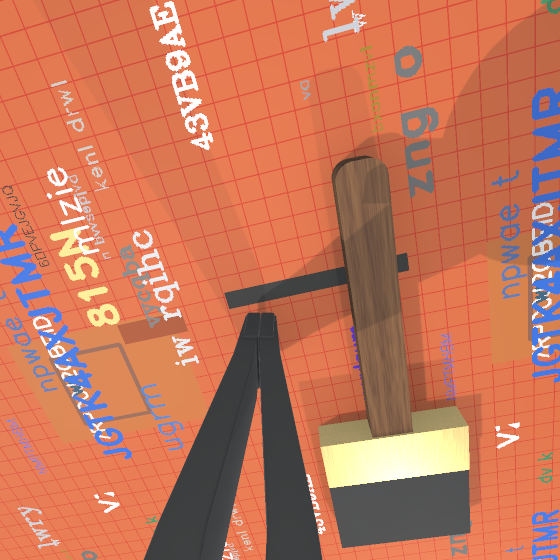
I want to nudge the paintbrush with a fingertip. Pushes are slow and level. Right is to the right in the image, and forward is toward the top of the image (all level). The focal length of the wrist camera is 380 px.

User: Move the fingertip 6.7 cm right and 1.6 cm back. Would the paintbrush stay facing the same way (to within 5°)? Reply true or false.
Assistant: false

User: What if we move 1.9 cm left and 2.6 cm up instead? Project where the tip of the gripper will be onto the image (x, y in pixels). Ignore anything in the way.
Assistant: (205, 374)

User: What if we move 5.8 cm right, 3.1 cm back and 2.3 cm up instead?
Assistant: (407, 438)

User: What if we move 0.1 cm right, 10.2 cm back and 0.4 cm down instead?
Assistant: (268, 501)
